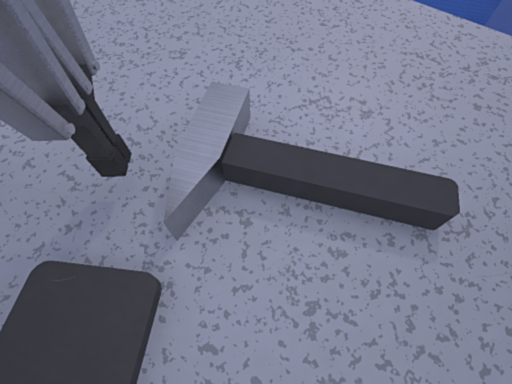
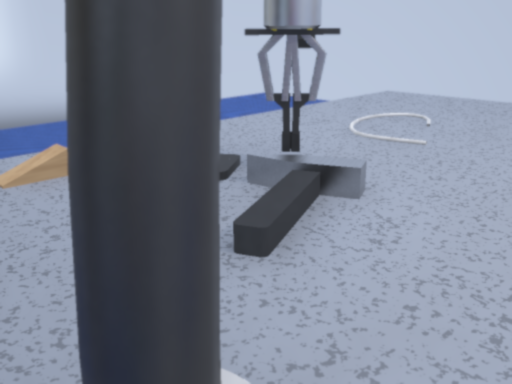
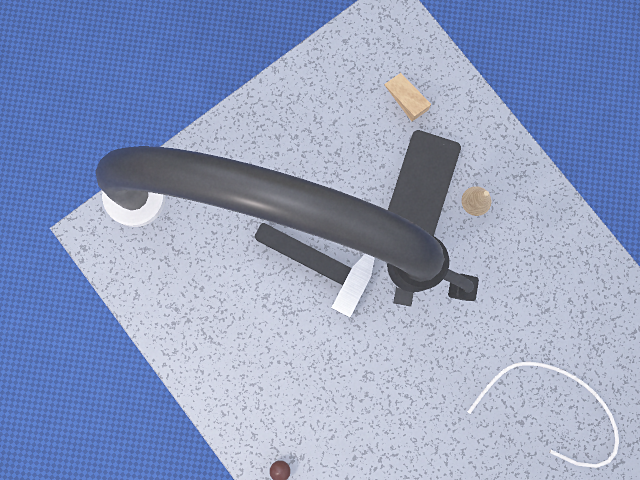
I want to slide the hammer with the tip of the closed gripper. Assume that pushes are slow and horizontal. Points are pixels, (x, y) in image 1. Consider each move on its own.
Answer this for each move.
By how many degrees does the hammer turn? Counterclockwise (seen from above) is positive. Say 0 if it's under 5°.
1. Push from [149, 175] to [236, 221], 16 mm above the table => 36
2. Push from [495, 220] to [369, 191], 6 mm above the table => 0
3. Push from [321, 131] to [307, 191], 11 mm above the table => -26
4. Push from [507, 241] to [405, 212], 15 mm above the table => 0
